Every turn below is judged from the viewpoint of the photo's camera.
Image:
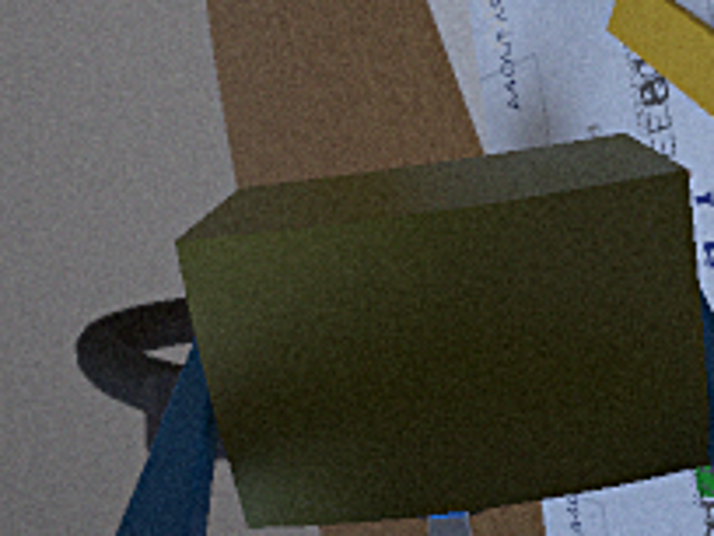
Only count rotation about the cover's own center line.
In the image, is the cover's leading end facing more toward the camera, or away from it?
away

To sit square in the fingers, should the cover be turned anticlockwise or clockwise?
clockwise

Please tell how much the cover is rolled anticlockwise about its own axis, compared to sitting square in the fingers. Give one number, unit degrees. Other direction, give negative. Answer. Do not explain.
7
